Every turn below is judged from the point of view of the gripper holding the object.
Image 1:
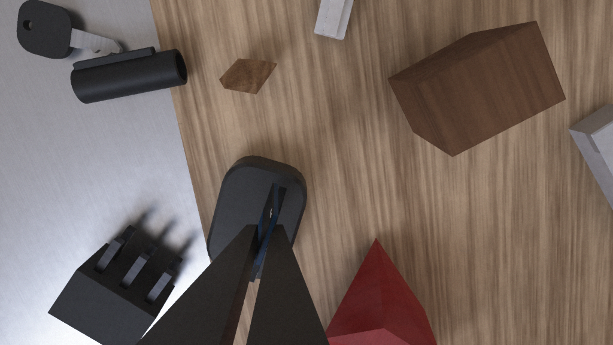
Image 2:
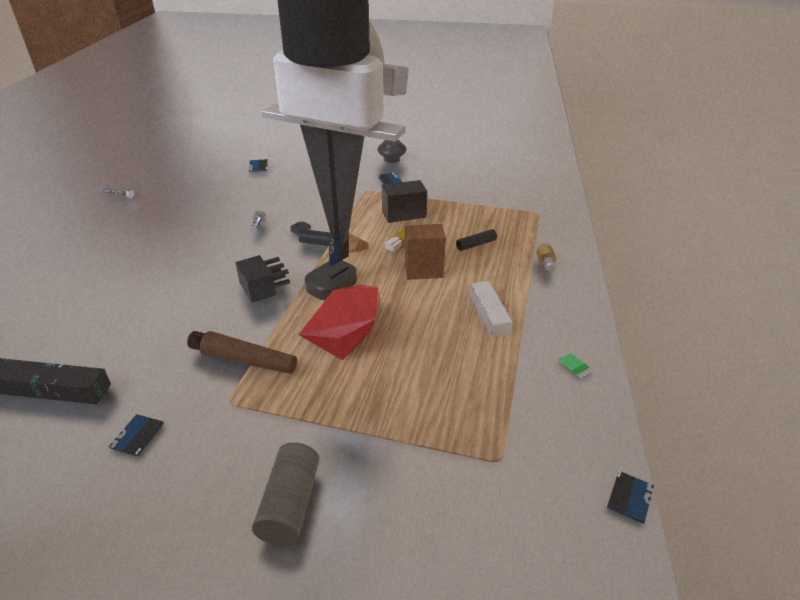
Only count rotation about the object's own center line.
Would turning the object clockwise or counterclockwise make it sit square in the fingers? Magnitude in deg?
20° counterclockwise
